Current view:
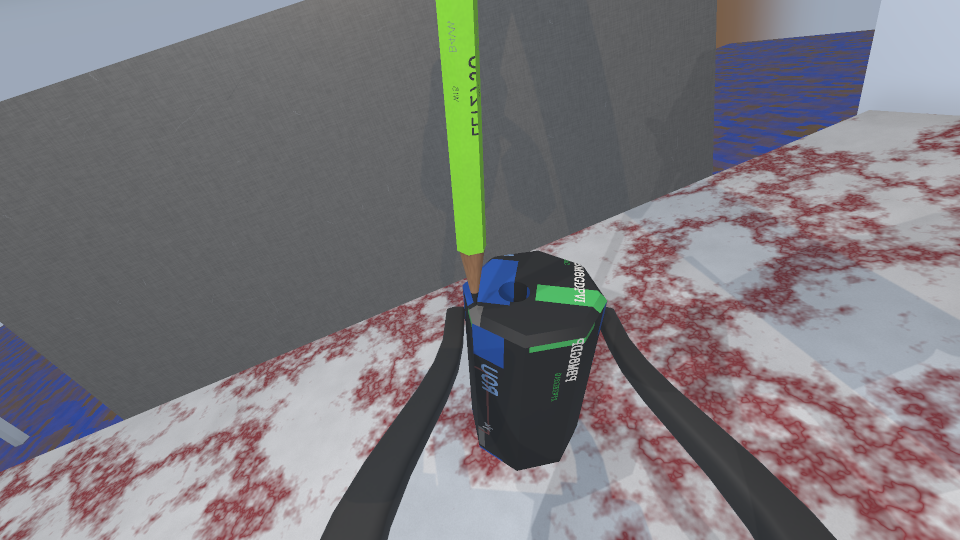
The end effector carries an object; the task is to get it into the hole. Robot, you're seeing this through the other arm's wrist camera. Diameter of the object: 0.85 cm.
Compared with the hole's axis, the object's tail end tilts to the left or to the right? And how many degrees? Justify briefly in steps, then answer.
Leading end at [475, 304]
50 mm back along its center line: [465, 137]
If it were straight, that would be at [467, 142]
The difference has a component of 2.8 px to the left
At about 4.32 px/mm, that's 2.8 / 4.32 = 0.6 mm
Its tail end leans asin(0.6 / 50) = 1° that way, so its leading end points to the right
Answer: 1° left

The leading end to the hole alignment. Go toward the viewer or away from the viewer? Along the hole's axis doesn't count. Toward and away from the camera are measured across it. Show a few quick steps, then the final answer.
Leading end at [475, 304], hole at [514, 291]
Gap along the axis ≈ 2.5 mm
Pushed straight in, it lands at [475, 310]
Its miss has a component of 18.4 px toward the viewer
Scale that way ≈ 2.12 px/mm
Offset = 18.4 / 2.12 = 8.7 mm
Answer: away

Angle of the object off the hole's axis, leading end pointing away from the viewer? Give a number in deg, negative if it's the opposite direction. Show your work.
If it were straight, the object would be seen about 47° from end-on
It's seen about 51° from end-on
Its tail end leans 51 - 47 = 4° away from the viewer, so its leading end points toward the viewer
Answer: -4
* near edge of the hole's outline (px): [514, 302]
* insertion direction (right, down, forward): [0.03, 0.79, 0.62]
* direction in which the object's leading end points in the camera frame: [0.04, 0.83, 0.55]
